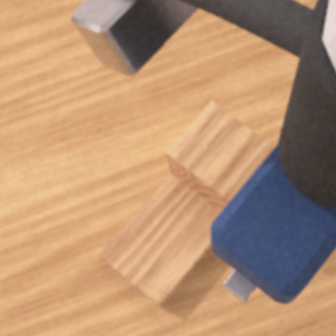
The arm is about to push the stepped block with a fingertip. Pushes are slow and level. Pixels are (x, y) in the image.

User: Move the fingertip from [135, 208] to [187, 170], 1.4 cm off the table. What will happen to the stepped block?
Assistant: It slides, and turns clockwise by about 10° (seen from above).
